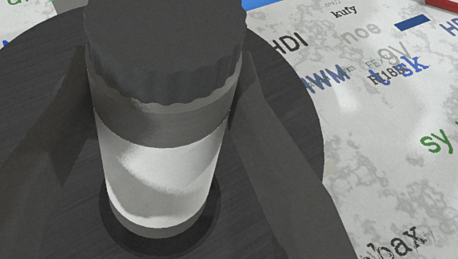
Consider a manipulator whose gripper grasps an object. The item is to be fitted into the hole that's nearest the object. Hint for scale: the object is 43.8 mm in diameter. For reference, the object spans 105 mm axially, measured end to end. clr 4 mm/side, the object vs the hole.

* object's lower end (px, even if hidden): [158, 189]
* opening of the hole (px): [160, 195]
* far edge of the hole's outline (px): [161, 146]
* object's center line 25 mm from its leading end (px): [159, 162]
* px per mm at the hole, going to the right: 2.2
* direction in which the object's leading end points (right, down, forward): [-0.06, 0.66, 0.75]
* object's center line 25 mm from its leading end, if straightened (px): [158, 162]
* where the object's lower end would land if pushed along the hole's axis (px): [157, 195]
